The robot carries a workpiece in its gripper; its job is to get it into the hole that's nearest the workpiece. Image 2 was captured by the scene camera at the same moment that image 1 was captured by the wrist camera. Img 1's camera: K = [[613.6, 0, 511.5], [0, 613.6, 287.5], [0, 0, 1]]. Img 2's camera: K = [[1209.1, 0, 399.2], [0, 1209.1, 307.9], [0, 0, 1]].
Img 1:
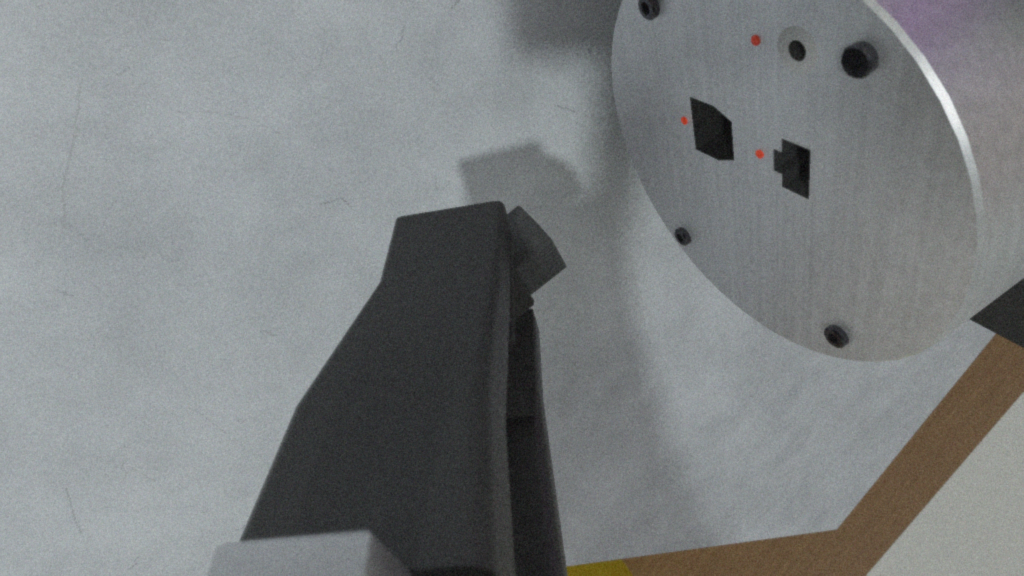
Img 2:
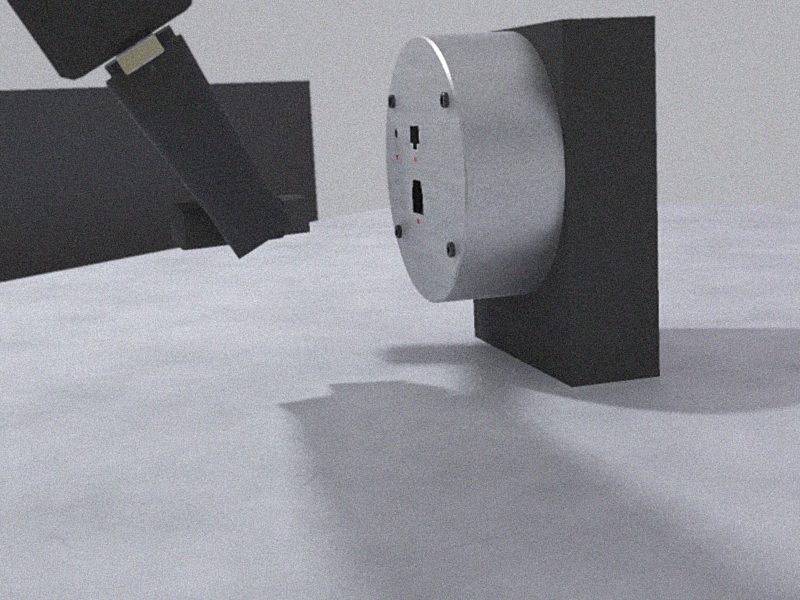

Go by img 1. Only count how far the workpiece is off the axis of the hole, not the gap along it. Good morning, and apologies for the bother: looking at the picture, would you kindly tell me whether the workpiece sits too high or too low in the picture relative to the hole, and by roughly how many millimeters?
Too low, by 0.7 mm
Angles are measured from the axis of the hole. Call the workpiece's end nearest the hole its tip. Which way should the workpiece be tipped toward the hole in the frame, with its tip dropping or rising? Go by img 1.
dropping
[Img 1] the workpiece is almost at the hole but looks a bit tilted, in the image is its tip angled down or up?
its tip is angled up.
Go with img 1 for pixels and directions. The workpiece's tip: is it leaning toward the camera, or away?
toward
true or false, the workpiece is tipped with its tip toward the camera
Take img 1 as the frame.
true
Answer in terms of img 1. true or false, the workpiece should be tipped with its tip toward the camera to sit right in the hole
false
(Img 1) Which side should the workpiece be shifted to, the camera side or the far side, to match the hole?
The camera side, 3.6 mm.
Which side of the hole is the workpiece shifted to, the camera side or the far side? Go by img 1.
The far side, 3.6 mm.
